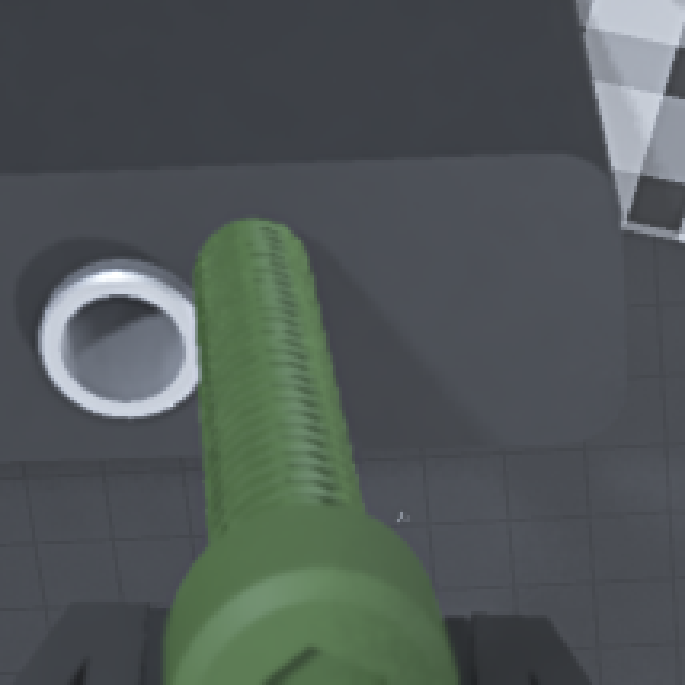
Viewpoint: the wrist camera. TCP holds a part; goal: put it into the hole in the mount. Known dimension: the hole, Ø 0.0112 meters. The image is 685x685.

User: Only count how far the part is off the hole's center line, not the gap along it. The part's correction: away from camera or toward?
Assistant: Away from the camera.
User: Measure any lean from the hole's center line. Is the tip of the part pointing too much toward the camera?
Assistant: No
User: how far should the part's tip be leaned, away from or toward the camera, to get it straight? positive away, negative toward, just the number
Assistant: -16°
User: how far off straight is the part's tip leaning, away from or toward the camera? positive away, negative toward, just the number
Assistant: +16°
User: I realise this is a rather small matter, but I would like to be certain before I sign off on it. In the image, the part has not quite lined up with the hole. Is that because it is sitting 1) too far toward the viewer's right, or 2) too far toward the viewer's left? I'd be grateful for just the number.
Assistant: 1
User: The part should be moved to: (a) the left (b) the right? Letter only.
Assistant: a
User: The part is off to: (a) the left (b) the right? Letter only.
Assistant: b
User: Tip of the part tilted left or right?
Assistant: Left
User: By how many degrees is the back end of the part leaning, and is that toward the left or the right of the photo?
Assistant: 5°, toward the right.
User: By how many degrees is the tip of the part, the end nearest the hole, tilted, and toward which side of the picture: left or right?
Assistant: 5° to the left
